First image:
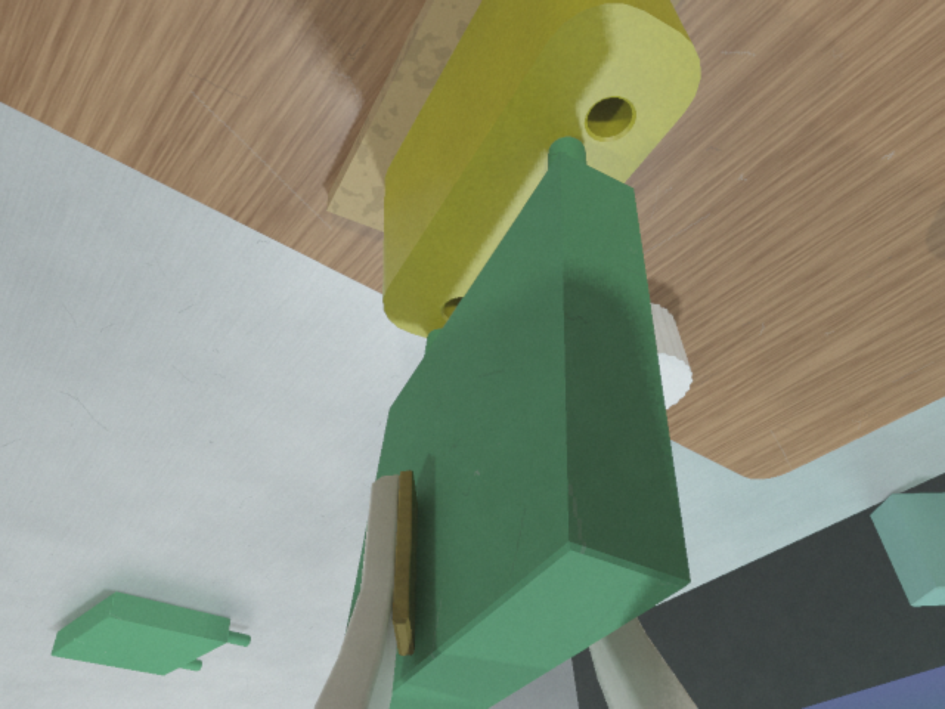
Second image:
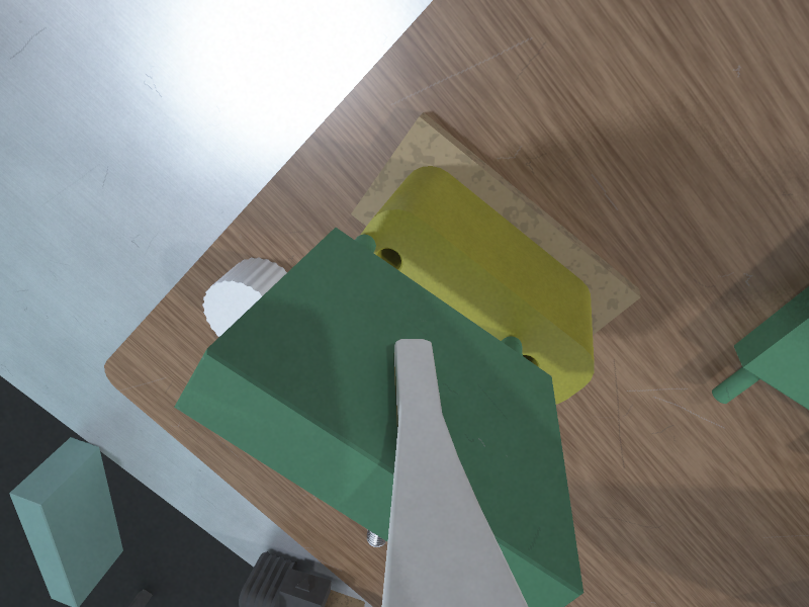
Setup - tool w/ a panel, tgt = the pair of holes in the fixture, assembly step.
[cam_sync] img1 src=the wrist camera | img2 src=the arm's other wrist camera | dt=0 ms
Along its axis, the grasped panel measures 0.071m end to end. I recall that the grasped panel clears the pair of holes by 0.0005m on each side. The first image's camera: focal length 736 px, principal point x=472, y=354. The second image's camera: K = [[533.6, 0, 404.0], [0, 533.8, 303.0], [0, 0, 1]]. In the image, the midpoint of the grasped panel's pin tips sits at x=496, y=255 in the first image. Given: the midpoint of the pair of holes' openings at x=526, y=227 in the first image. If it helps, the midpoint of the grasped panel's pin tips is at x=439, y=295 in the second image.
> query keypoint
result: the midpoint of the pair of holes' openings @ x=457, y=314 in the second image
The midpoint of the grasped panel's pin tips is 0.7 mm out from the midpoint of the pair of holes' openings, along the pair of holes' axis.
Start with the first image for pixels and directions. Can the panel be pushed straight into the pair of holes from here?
No. Tilt the panel's tail end 7.1 degrees right and 5.7 degrees away from the camera, pivoting on its leading end. Turn it 3.1 degrees clockwise, as seen from its tail end. Move the panel 5.6 mm right and 4.6 mm towards the camera. Then slide it straight in.
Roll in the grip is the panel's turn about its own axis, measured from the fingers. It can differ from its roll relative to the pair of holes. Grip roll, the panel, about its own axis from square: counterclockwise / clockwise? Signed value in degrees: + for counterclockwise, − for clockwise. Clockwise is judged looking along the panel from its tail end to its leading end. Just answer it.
-29.3
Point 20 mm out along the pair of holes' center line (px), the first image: x=542, y=316
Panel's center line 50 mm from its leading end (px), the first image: x=477, y=509
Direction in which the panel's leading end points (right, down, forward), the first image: [0.07, -0.72, 0.70]
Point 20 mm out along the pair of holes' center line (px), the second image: x=442, y=361
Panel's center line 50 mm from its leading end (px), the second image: x=405, y=411
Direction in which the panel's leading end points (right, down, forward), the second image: [0.17, -0.40, 0.90]
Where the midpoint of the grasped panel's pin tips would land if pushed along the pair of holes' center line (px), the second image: x=439, y=294
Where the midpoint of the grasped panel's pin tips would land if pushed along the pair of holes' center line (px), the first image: x=496, y=252
